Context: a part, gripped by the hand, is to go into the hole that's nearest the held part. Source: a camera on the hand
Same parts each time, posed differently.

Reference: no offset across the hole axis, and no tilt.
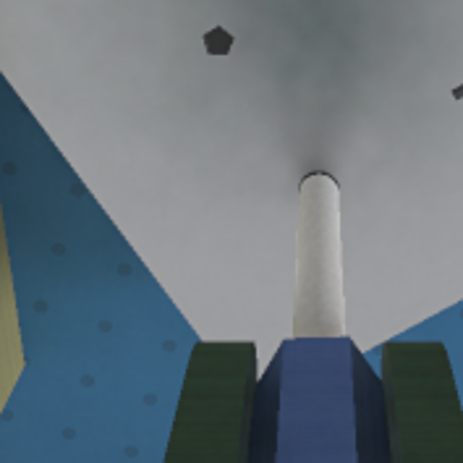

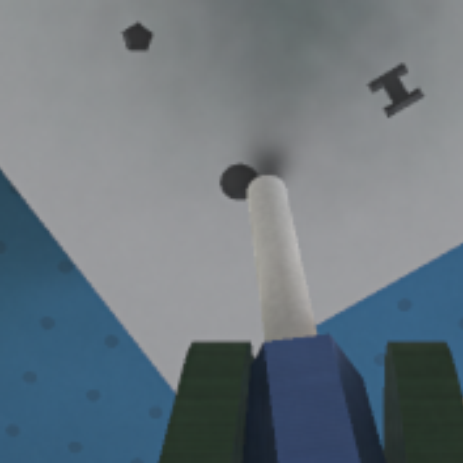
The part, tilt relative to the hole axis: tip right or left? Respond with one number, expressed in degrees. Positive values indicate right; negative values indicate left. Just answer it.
-7
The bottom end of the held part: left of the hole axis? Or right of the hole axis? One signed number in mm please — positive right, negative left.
3.3
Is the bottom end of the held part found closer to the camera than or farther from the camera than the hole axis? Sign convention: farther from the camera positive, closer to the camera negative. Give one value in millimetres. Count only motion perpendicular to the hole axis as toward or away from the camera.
-0.6
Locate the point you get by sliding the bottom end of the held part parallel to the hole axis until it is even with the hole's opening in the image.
(267, 180)
